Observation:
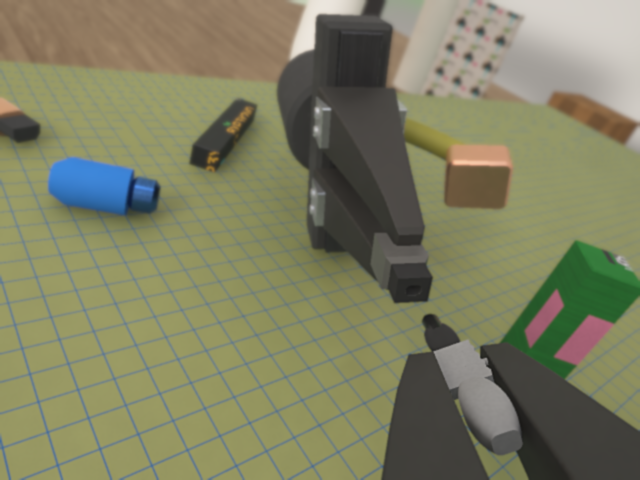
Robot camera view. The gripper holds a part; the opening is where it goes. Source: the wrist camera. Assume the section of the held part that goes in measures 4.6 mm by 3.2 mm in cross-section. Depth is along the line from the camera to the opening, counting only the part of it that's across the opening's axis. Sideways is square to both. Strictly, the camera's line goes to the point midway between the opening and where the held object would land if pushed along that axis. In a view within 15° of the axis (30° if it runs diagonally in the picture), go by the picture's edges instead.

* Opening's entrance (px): (413, 290)
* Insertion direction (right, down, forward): [-0.14, -0.52, 0.84]
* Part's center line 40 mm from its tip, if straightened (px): (493, 447)
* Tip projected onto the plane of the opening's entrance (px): (415, 293)

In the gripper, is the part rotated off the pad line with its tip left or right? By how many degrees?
Left, 5 deg

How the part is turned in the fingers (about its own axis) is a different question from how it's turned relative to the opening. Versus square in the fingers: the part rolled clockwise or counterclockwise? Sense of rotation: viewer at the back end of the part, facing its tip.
Counterclockwise

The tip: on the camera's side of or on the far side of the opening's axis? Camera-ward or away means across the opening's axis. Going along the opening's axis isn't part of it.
Far side

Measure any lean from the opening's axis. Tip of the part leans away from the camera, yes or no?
Yes

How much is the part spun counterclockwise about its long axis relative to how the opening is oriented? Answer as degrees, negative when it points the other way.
21

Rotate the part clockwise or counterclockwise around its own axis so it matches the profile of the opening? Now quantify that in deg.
Clockwise, 21 deg
